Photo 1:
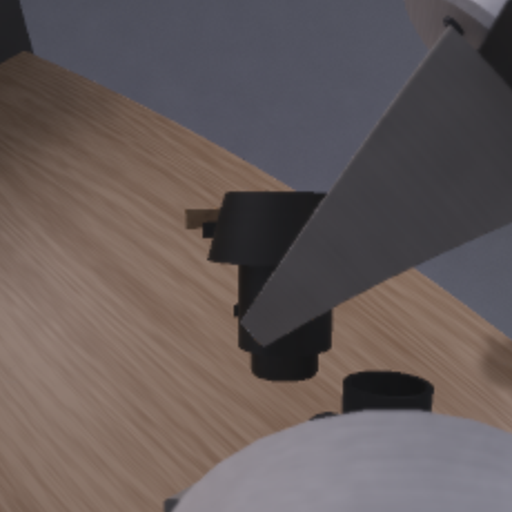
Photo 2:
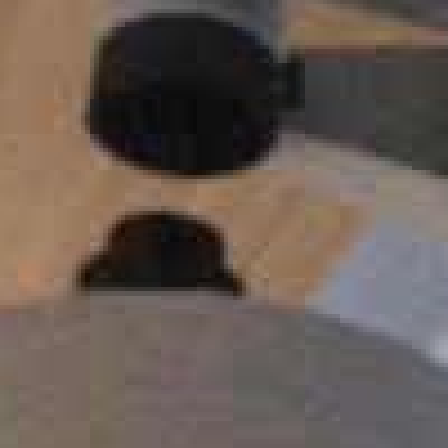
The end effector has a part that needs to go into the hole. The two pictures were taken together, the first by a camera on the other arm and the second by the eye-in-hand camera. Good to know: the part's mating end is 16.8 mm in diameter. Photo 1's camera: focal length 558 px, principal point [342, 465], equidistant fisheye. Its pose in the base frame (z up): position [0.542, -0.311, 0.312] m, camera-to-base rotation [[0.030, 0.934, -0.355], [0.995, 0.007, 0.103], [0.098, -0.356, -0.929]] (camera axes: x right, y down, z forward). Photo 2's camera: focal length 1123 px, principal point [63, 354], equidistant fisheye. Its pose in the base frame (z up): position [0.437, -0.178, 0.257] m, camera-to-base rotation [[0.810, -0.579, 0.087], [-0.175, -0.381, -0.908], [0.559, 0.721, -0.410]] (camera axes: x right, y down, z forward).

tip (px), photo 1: [284, 372]
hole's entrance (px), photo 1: [388, 383]
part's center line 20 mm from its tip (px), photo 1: [286, 293]
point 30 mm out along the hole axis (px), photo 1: [398, 262]
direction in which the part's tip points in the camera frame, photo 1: [-0.05, 0.90, 0.44]
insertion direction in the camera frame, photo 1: [-0.05, 0.90, 0.44]
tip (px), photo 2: [166, 239]
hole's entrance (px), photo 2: [182, 128]
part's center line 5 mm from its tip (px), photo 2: [163, 272]
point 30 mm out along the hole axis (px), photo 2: [154, 369]
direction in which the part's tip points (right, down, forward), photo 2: [0.14, -0.92, 0.36]
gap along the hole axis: 0.11 cm
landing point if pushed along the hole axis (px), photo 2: [167, 232]
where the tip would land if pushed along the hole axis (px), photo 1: [284, 376]

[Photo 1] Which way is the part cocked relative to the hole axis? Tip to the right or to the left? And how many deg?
0 deg

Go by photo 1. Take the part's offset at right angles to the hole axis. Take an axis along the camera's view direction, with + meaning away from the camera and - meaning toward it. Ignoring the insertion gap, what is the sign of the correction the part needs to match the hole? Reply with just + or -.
-

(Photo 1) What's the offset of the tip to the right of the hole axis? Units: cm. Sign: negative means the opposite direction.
-2.60

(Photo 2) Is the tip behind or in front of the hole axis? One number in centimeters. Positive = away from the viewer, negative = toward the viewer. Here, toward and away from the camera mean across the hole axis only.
2.61

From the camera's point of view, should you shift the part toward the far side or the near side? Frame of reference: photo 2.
The near side
